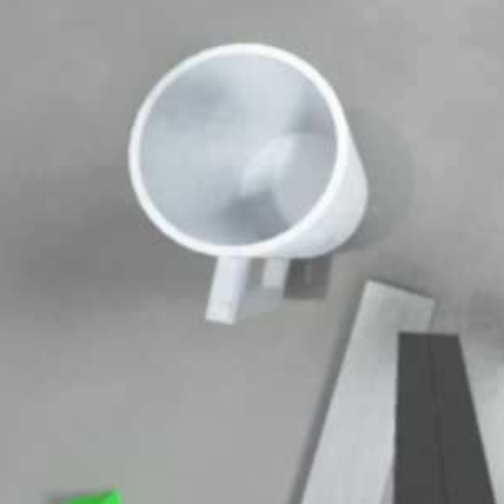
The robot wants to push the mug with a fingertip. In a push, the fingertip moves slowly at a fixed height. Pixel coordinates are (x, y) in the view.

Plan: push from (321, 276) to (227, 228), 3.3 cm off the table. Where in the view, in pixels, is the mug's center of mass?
(281, 188)

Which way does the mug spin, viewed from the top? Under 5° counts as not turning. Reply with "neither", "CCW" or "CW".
CW
